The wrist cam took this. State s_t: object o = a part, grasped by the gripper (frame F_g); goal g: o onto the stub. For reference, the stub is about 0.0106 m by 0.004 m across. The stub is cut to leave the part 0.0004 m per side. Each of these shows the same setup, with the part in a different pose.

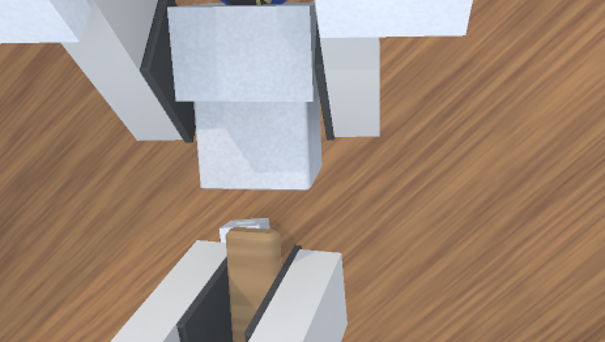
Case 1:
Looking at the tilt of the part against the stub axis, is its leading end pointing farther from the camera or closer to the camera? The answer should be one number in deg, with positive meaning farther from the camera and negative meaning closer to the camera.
1

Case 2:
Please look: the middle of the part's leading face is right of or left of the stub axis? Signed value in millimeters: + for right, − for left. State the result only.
3

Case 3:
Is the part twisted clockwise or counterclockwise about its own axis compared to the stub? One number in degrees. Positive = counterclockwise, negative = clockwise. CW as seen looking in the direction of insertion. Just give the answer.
7

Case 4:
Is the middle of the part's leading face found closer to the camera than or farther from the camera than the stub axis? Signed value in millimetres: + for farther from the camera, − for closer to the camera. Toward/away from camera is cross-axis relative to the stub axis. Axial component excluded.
7

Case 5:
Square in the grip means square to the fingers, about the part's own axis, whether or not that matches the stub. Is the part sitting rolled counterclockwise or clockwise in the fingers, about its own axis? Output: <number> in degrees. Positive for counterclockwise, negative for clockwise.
-5
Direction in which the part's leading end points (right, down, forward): [0.01, 0.98, 0.20]

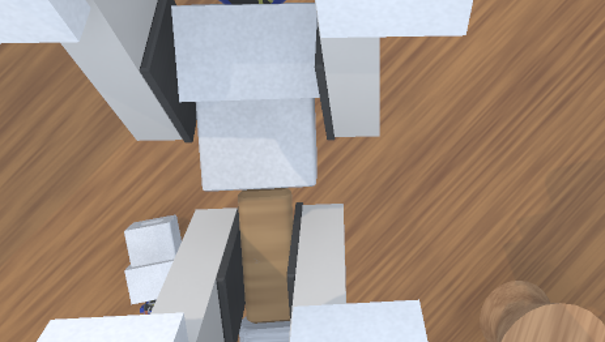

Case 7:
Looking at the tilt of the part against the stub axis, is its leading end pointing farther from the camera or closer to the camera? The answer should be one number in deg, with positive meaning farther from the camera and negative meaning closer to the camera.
0

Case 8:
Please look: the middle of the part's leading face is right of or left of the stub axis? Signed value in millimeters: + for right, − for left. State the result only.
0

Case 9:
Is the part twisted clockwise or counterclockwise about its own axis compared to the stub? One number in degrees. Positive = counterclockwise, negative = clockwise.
0

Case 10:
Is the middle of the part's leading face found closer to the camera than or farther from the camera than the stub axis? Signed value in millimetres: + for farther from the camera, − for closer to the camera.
0

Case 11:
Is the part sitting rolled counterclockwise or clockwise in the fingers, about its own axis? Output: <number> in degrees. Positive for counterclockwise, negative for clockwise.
5
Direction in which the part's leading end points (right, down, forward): [0.02, 0.98, 0.18]
